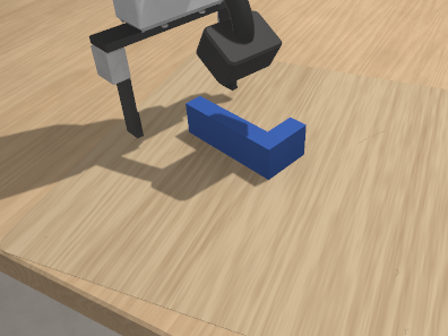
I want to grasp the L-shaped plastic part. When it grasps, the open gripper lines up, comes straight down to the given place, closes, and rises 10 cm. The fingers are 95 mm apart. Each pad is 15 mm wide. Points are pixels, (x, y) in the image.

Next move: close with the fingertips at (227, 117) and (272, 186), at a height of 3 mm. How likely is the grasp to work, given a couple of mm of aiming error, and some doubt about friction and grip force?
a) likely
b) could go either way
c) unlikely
a
